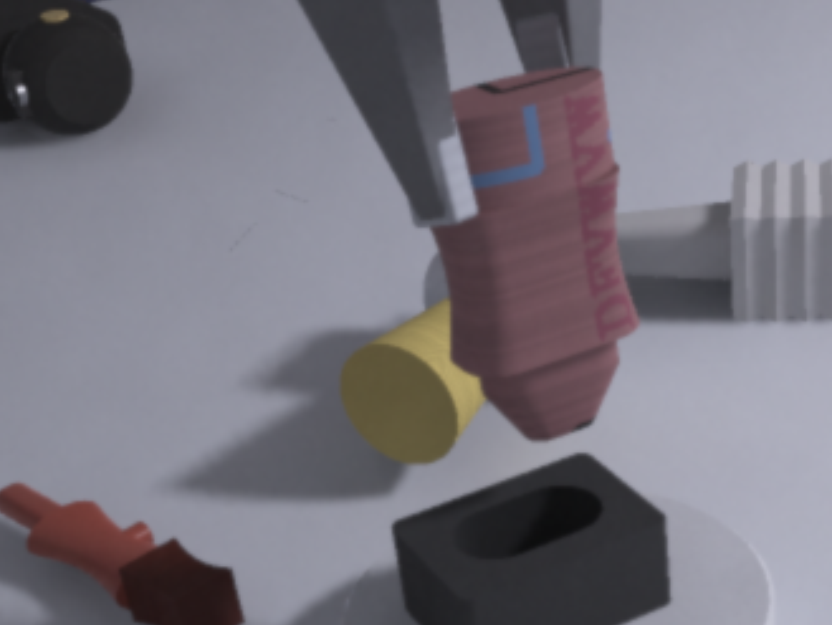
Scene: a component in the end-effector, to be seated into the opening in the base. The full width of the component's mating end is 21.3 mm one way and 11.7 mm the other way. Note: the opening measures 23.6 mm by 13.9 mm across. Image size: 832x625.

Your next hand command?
Tilt the component's top 3 degrees to the right and 4 degrees nearer to the camera, pivoting on its bottom. Twist it 2 degrees anticlockwise, as seen from its top. Shift the component 6.2 mm to the left and 7.8 mm nearer to the camera. Then slide it straight in.
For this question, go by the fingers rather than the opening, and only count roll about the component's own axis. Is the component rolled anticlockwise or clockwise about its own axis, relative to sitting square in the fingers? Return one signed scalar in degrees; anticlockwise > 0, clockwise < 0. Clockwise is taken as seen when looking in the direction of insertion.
-31
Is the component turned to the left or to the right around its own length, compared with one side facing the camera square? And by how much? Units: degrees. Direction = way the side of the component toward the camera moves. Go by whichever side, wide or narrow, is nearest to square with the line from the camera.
right, 23 degrees
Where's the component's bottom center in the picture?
[559, 427]
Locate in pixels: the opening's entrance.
[527, 521]
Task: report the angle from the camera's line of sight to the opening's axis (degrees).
57 degrees
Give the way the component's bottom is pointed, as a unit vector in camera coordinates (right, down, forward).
[0.12, 0.85, 0.50]
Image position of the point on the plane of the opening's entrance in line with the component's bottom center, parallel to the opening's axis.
[565, 489]
